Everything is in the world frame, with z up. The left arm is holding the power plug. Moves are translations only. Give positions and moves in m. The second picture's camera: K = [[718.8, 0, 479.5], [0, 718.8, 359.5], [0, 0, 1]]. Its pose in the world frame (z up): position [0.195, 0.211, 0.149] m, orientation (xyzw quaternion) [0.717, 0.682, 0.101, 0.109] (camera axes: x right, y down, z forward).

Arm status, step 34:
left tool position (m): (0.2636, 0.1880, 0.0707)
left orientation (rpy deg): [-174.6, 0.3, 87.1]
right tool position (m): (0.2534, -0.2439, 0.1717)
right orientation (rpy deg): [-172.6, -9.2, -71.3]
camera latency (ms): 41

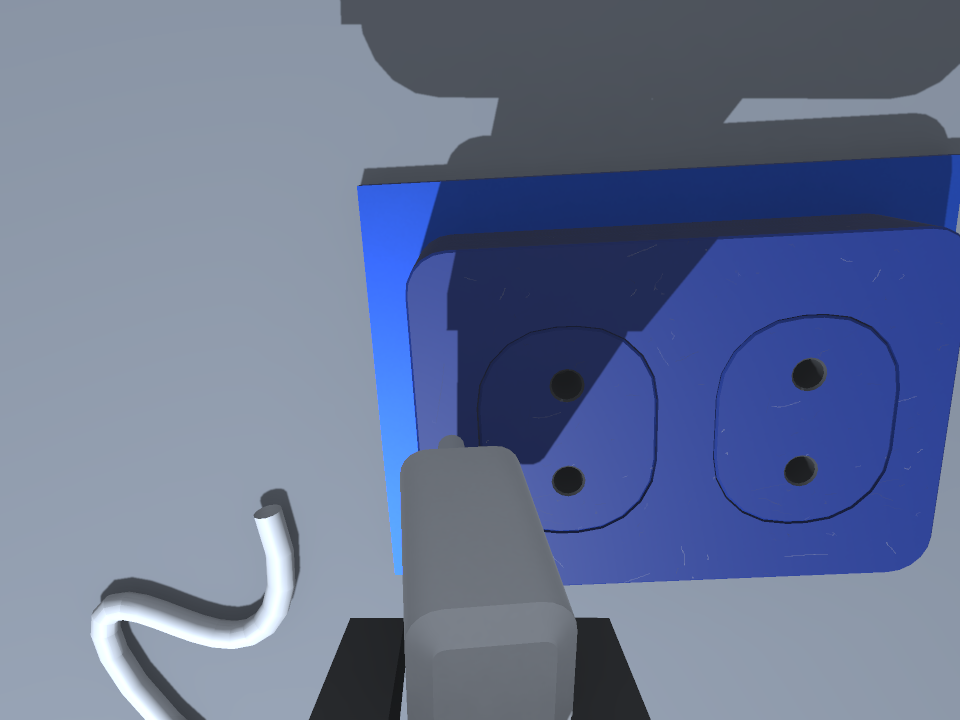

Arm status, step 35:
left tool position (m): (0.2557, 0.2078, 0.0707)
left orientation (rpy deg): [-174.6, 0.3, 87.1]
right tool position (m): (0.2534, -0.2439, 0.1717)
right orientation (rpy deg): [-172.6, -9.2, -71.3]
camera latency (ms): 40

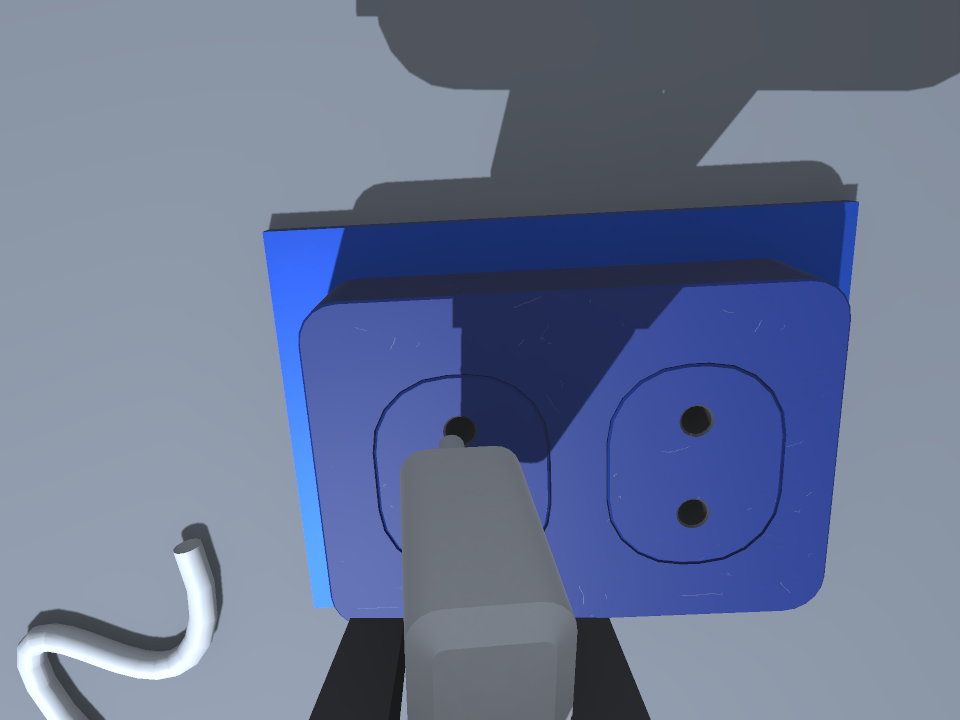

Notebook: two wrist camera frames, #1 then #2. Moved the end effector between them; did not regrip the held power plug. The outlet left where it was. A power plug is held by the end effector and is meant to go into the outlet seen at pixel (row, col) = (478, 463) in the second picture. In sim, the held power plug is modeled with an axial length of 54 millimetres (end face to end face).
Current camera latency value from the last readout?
40 ms

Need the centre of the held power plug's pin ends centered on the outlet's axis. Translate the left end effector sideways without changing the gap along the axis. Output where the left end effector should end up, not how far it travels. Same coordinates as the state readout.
(0.2585, 0.2093, 0.0707)

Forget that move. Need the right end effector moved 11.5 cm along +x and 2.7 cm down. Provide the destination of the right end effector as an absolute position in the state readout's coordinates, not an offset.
(0.3684, -0.2439, 0.1447)

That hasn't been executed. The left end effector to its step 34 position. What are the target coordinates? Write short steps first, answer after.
Now at (0.2557, 0.2078, 0.0707)
Move by (0.0079, -0.0198, 0.0000)
x: 0.2557 + 0.0079 = 0.2636
y: 0.2078 - 0.0198 = 0.1880
z: 0.0707 + 0.0000 = 0.0707
Answer: (0.2636, 0.1880, 0.0707)
